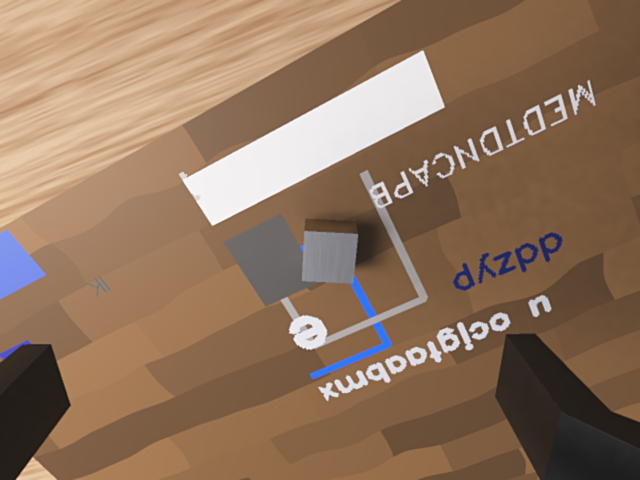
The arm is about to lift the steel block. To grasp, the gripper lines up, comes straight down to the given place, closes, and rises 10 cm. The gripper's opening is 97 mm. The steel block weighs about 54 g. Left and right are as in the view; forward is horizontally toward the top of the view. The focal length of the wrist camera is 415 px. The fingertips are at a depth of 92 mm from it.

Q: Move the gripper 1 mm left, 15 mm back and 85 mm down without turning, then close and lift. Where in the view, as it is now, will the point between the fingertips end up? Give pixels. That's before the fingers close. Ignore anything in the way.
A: [295, 266]

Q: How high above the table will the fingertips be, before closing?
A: 8 mm

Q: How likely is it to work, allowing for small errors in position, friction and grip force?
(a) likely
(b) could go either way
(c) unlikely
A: a
